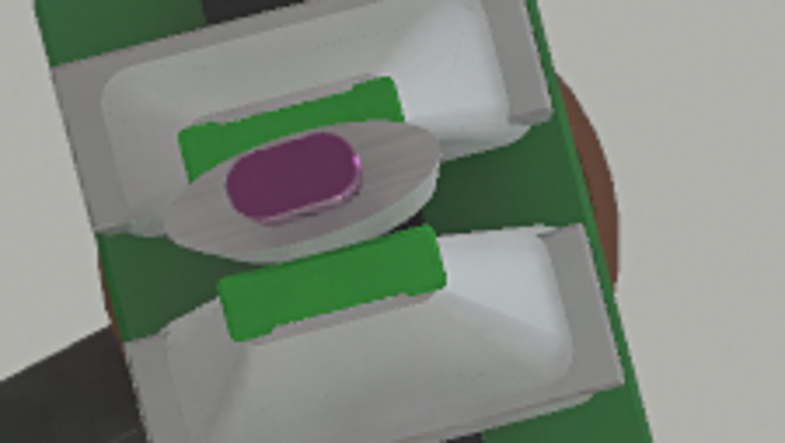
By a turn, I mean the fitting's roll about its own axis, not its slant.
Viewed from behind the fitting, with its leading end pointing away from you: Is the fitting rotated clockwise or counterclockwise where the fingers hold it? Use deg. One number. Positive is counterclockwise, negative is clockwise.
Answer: -3
